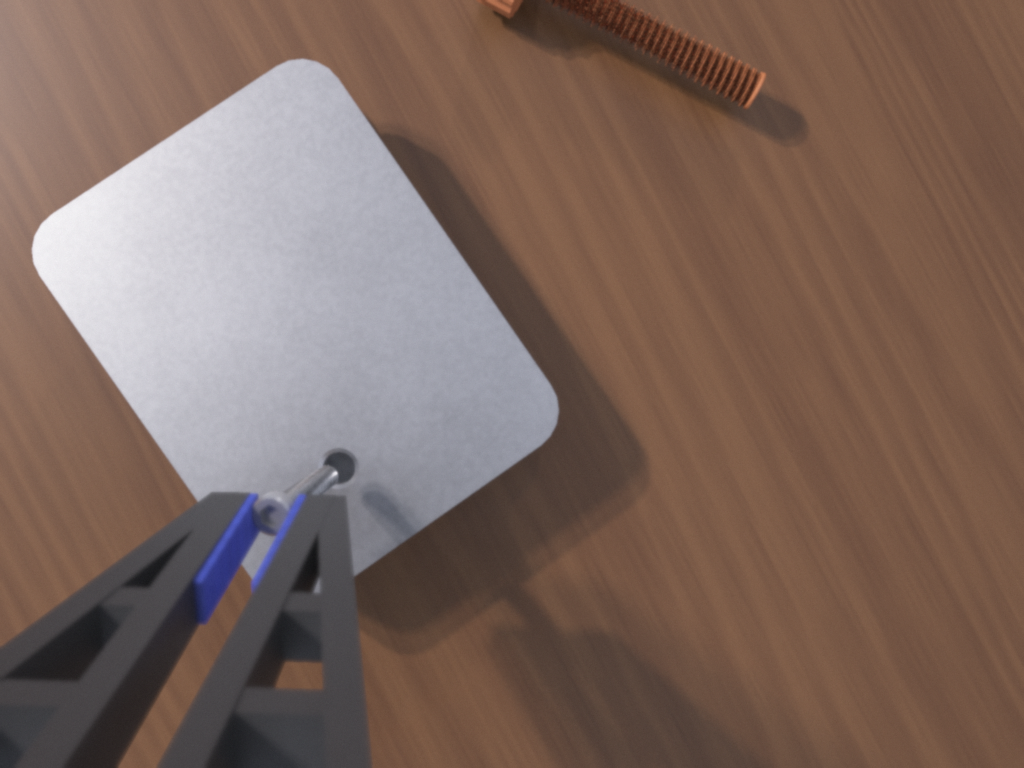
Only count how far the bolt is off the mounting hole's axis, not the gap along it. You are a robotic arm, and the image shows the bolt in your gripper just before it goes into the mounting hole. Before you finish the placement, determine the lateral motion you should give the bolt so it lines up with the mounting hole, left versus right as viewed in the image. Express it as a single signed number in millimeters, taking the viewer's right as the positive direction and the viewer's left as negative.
+0.8 mm
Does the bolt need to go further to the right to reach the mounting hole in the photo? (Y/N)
Y
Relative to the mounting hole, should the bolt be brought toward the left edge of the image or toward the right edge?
It should be brought toward the right edge.
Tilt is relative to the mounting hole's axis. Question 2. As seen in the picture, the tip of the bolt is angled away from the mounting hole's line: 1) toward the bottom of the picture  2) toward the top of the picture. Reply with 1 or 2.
2
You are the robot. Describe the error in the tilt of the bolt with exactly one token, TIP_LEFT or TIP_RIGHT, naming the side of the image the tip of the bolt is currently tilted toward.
TIP_RIGHT
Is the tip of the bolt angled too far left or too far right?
Too far right
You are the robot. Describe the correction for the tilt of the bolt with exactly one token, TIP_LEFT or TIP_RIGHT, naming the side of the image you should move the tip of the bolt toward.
TIP_LEFT
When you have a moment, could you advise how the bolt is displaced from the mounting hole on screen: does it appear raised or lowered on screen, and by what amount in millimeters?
Lowered, 0.7 mm
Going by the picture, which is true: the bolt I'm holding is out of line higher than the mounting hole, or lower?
lower
